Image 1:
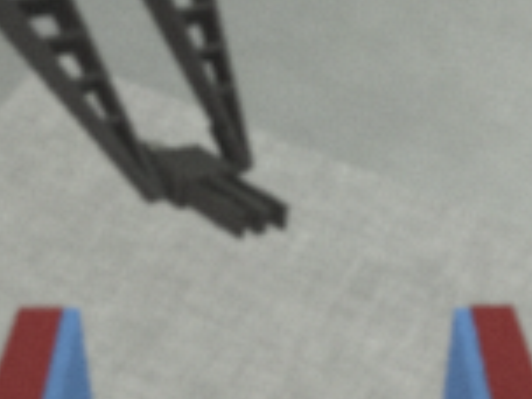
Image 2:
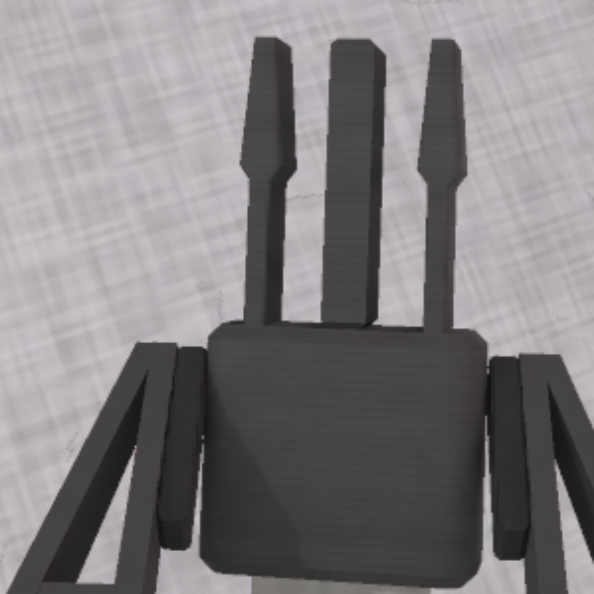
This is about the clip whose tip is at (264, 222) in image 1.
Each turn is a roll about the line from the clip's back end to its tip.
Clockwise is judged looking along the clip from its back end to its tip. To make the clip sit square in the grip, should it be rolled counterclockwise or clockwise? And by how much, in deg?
Clockwise, 9°
